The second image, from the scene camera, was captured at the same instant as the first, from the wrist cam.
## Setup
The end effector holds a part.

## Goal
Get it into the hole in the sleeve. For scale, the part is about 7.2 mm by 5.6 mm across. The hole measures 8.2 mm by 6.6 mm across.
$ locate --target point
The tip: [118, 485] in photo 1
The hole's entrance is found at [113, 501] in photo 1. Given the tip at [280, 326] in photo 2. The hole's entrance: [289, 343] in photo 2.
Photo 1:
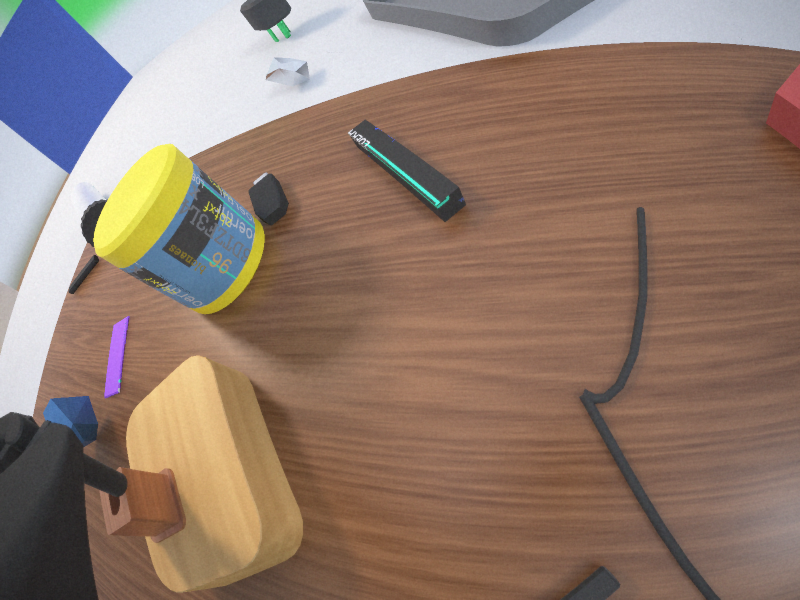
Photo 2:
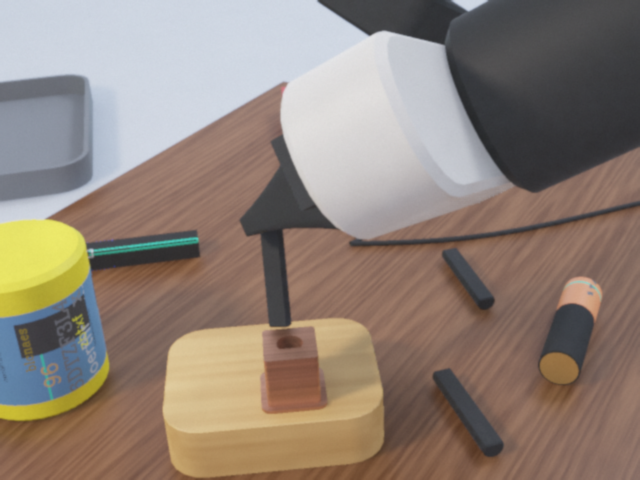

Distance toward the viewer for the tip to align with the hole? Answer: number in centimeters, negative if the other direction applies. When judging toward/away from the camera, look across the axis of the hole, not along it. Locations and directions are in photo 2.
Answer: 0.75
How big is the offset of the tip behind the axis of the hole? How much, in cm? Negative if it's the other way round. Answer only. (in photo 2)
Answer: 0.75
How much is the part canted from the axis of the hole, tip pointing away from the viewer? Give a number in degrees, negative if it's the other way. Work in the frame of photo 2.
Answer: -24
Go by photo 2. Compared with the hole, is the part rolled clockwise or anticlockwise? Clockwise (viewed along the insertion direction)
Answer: Clockwise
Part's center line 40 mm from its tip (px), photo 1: [13, 429]
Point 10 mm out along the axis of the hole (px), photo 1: [84, 497]
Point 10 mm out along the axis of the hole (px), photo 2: [287, 316]
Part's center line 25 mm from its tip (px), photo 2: [273, 247]
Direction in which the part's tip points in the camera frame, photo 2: [0.09, 0.99, 0.09]
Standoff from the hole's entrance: 0.14 cm
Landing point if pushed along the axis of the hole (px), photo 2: [280, 330]
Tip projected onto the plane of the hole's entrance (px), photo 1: [123, 485]
